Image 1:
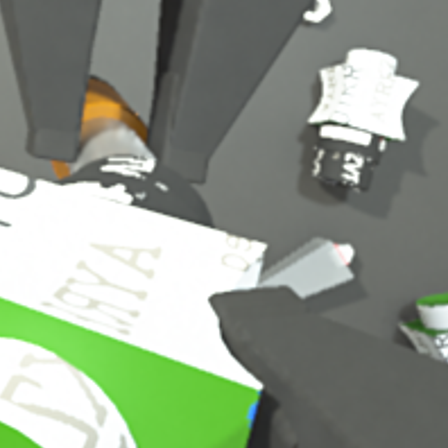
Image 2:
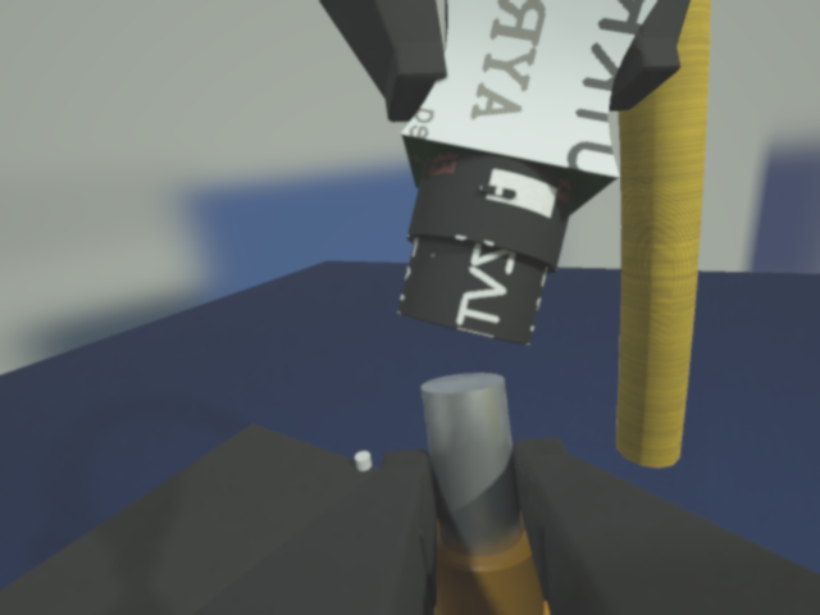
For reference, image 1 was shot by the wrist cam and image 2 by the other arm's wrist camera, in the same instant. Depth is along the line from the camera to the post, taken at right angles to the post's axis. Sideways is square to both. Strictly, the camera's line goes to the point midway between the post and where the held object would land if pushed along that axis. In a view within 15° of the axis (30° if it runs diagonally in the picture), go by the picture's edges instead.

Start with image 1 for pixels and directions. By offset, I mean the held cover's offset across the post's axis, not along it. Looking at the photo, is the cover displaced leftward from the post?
Yes

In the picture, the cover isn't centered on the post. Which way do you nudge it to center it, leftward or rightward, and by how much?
Rightward, 2.7 mm

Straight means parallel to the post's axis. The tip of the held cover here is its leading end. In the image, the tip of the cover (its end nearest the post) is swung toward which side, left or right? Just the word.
right

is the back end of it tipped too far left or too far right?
left

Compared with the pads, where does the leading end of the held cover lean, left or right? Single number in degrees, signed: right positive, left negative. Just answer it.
+21

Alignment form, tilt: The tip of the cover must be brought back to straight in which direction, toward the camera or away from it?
The tip must be brought back 11° toward the camera.

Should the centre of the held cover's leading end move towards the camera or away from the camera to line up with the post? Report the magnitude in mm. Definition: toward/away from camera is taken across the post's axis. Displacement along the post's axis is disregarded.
1.3 mm towards

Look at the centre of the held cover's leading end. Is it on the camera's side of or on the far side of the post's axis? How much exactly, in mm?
1.3 mm to the far side
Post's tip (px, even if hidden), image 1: [128, 198]
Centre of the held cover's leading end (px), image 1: [130, 231]
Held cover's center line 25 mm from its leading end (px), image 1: [99, 292]
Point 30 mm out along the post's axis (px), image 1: [168, 267]
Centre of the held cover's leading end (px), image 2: [461, 328]
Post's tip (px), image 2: [462, 382]
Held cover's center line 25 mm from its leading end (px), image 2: [489, 211]
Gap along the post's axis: 10.7 mm
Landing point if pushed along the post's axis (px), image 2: [468, 378]
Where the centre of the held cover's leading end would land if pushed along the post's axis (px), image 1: [118, 210]
